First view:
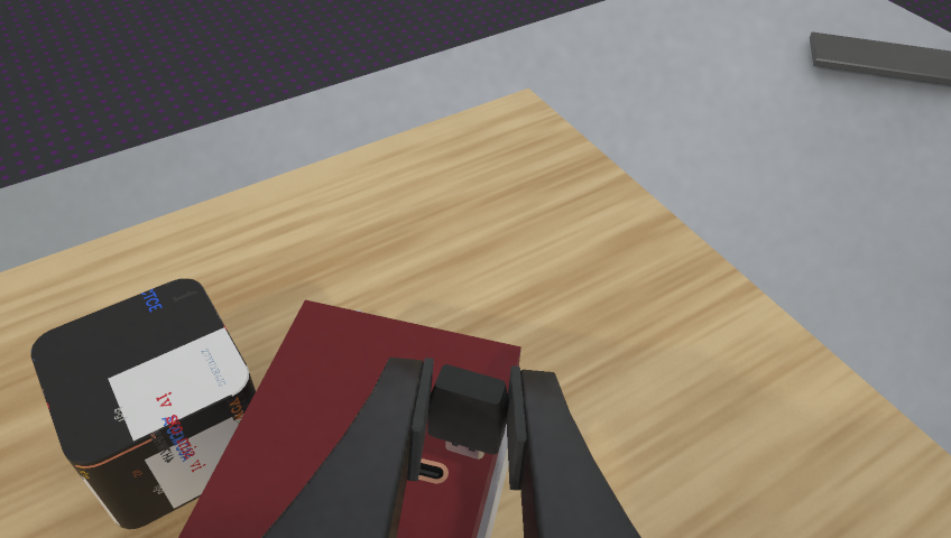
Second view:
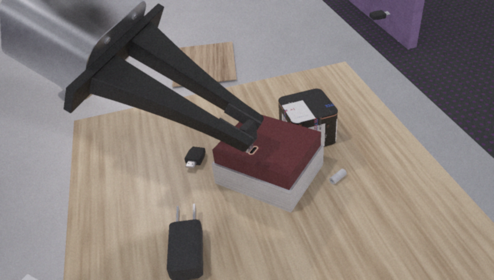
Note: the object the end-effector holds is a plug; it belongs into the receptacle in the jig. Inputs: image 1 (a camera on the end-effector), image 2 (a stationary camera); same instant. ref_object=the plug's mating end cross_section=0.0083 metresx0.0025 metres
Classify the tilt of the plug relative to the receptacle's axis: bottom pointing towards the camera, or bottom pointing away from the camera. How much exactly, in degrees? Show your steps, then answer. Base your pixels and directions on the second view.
If it were straight, the plug would be seen about 49° from end-on
It's seen about 48° from end-on
Its tail end leans 49 - 48 = 1° towards the camera, so its bottom points away from the camera
Answer: 1° away
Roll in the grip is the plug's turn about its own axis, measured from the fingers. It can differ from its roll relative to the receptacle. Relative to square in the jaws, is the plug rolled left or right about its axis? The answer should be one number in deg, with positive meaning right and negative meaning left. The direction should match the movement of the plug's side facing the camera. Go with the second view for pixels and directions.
-14
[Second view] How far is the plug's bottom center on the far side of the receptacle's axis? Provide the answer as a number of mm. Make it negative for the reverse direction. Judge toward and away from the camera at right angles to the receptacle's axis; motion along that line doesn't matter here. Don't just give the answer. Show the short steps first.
The second view: bottom at (249, 149), receptacle at (253, 150)
The first view: bottom at (464, 450), receptacle at (424, 469)
Let g be the gap along the axis, d the offset away from the second view's camera, and s the offset to the right in the second view
s ≈ -2.7 mm
In the second view it looks 0.8 mm out along the axis: 0.76 g + 0.65 d = 0.8
In the first view it looks 8.6 mm across the axis (right is positive): -0.96 d - 0.27 s = 8.6
Solving: g = 8.1 mm, d = -8.2 mm
Answer: -8.2
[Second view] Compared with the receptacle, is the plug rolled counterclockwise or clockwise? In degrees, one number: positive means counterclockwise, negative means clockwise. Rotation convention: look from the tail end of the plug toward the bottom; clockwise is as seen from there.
-3
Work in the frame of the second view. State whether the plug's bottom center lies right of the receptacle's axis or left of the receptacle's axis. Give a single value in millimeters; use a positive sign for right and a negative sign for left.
-2.7
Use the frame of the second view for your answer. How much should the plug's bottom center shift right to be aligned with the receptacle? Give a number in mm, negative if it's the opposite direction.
2.7
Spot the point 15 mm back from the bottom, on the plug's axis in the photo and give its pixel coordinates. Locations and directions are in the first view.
(468, 411)
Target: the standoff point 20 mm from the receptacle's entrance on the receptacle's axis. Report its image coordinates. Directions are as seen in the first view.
(421, 421)
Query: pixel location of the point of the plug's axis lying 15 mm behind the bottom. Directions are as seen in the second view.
(248, 134)
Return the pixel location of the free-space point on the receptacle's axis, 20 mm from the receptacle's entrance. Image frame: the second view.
(251, 130)
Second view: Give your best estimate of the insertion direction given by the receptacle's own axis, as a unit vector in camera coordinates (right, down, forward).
[0.08, 0.77, 0.63]
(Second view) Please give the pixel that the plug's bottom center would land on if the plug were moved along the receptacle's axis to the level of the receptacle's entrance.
(250, 157)
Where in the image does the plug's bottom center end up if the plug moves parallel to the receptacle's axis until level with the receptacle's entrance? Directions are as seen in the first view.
(463, 468)
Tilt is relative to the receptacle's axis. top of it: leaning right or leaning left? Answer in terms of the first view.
right
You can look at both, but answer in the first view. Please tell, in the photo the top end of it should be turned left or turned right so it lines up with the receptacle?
left
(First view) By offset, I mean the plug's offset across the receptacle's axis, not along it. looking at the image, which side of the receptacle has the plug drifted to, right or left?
right
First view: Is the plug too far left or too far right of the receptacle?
right
